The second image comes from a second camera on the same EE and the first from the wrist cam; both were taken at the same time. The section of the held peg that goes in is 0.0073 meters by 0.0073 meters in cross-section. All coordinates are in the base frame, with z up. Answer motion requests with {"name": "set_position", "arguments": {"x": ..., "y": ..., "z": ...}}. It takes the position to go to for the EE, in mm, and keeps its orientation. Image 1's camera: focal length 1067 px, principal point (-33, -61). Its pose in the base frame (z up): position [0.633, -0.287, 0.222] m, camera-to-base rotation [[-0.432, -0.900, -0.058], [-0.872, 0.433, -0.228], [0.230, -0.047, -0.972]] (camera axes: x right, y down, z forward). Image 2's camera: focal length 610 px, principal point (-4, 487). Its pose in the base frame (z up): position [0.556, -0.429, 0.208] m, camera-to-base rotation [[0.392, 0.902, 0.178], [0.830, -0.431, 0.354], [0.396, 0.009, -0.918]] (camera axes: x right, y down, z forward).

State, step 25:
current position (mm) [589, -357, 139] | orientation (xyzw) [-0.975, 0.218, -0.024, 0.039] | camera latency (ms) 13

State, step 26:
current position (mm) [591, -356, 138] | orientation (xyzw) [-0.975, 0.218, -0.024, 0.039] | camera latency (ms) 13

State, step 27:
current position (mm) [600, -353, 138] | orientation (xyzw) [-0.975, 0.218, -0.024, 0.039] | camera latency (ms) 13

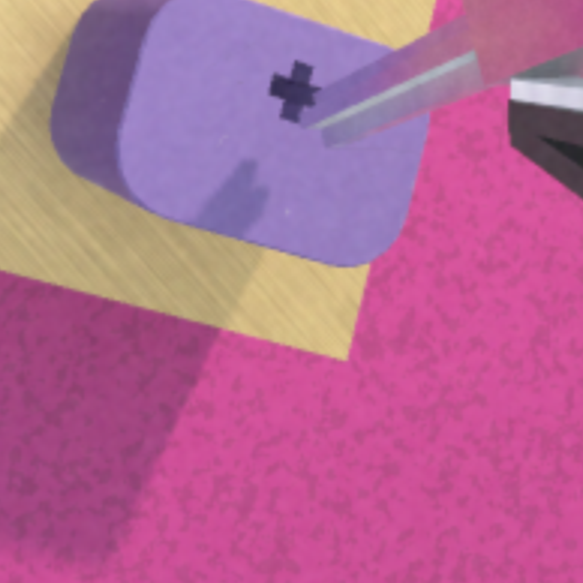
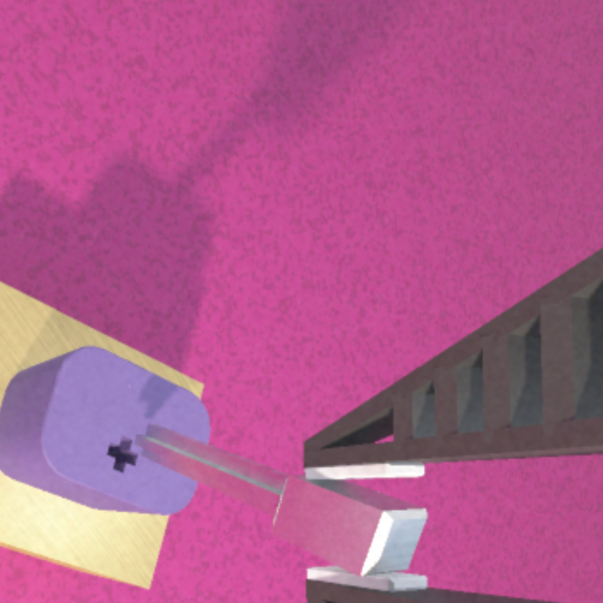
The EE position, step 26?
[591, -356, 138]
